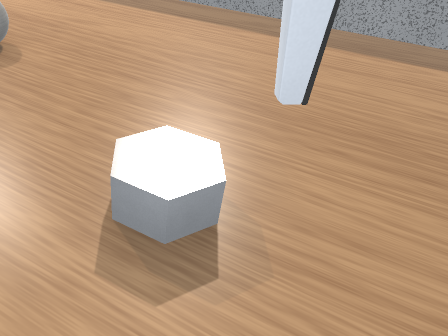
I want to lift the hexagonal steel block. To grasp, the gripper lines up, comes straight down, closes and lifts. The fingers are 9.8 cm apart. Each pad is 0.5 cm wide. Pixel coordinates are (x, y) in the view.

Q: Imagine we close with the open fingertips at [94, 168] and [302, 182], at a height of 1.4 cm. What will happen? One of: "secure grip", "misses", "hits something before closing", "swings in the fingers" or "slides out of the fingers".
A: secure grip
